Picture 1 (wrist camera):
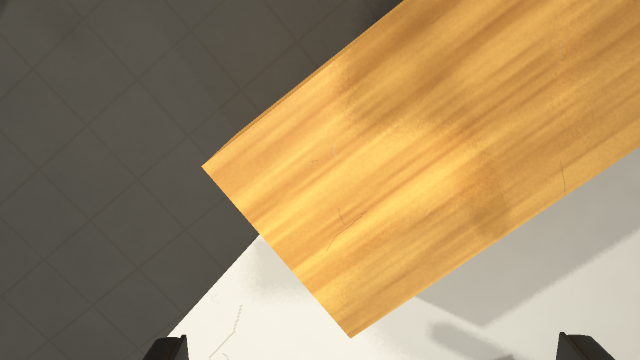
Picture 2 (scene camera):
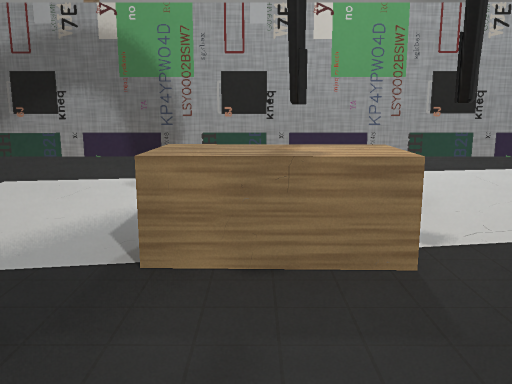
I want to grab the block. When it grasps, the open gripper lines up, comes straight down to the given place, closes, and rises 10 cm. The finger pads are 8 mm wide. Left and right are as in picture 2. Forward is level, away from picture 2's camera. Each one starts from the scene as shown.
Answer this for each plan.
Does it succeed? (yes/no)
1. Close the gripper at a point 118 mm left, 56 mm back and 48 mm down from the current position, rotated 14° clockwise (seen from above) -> no
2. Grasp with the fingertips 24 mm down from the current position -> no
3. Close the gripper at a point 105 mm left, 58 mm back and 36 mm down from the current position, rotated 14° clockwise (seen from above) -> no
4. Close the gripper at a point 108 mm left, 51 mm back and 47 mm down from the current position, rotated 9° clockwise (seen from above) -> no
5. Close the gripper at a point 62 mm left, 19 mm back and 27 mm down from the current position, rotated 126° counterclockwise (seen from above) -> yes
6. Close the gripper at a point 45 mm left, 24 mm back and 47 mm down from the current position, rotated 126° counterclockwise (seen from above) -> yes
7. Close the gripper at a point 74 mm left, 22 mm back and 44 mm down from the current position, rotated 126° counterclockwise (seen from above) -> yes
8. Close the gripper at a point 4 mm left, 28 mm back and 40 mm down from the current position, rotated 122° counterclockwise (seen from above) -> yes
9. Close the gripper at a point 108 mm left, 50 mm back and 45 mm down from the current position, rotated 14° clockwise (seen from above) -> no
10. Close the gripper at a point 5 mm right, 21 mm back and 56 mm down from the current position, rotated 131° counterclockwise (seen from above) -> yes
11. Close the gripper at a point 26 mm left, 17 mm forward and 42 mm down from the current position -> no
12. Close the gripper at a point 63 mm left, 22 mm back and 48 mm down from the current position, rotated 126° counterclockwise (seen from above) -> yes
